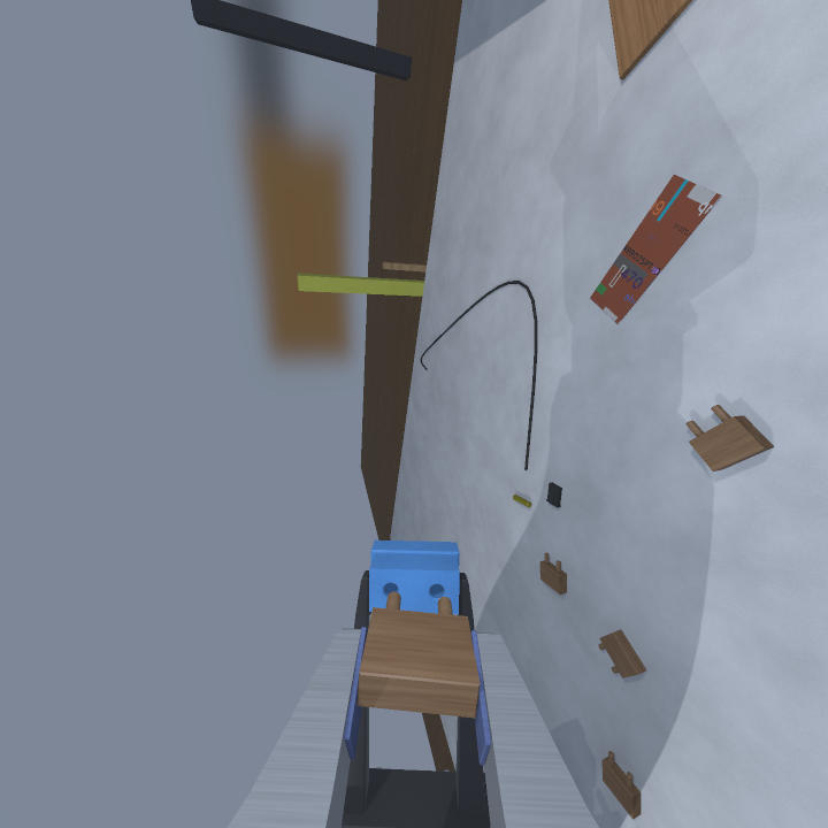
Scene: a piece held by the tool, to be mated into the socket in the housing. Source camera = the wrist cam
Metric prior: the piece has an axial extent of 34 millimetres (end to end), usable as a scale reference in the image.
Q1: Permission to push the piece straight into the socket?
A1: No. Tilt the piece's rear end 7 degrees toward the viewer, pivoting on its leading end. Roll it 4 degrees anticlockwise, as seen from its rear end. Move the piece 0.2 cm to the left and 0.3 cm away from the viewer. Then slide it straight in.
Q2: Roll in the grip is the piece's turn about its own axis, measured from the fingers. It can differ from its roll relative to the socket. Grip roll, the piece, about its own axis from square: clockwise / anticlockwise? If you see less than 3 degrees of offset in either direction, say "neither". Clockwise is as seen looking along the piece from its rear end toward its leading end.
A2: Clockwise
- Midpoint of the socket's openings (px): (414,591)
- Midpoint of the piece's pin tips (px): (419,599)
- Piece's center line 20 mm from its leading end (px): (418,647)
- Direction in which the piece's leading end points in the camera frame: [0.03, -0.13, 0.99]
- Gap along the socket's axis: 0.9 cm
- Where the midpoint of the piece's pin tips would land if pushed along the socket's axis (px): (419,585)
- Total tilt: 7 degrees
